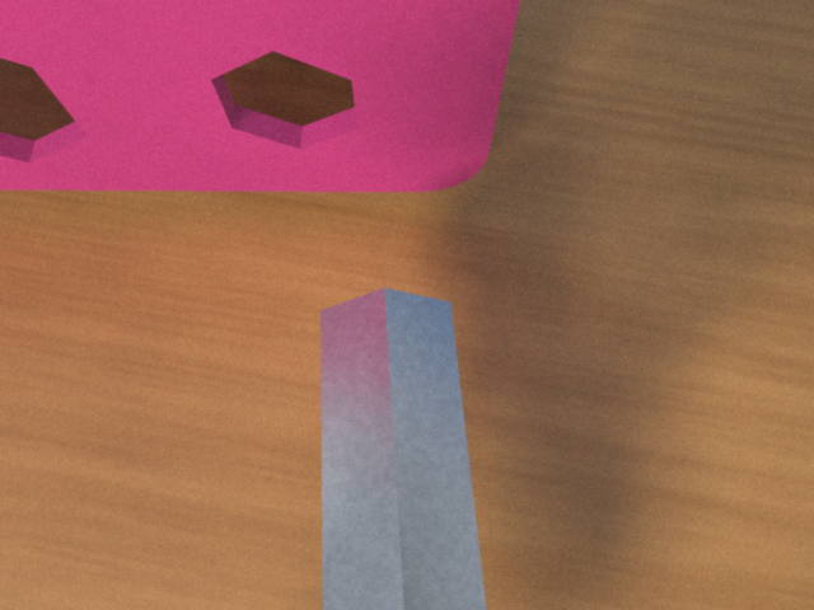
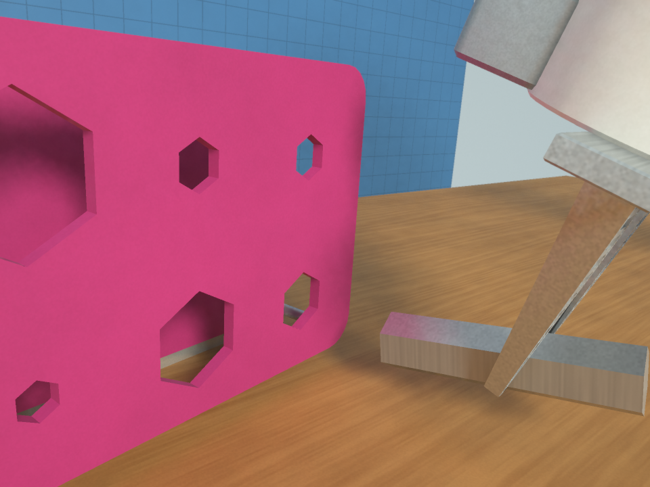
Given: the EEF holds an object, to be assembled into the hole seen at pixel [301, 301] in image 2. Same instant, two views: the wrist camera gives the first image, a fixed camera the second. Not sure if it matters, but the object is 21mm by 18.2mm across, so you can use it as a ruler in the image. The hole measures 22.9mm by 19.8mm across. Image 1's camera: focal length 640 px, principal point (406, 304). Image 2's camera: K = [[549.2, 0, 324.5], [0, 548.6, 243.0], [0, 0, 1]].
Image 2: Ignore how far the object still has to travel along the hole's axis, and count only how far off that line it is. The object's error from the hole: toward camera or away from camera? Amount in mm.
Away from camera, 17.8 mm.
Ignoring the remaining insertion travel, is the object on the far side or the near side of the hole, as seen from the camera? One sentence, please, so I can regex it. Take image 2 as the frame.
It is on the far side.
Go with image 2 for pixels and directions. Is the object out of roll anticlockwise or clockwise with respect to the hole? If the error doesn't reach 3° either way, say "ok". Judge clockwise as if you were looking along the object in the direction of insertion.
ok
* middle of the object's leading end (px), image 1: (387, 323)
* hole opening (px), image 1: (288, 105)
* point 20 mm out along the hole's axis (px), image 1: (278, 225)
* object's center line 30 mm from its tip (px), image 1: (400, 537)
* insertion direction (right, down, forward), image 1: [0.01, -0.94, 0.34]
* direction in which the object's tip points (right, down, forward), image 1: [-0.07, -0.88, 0.47]
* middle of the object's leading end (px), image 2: (392, 339)
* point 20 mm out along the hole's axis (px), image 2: (345, 317)
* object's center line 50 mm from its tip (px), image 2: (536, 363)
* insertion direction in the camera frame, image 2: [-0.78, -0.21, 0.59]
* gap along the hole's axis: 30.9 mm
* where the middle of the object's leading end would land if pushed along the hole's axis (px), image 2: (325, 315)
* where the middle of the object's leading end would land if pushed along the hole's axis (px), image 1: (390, 143)
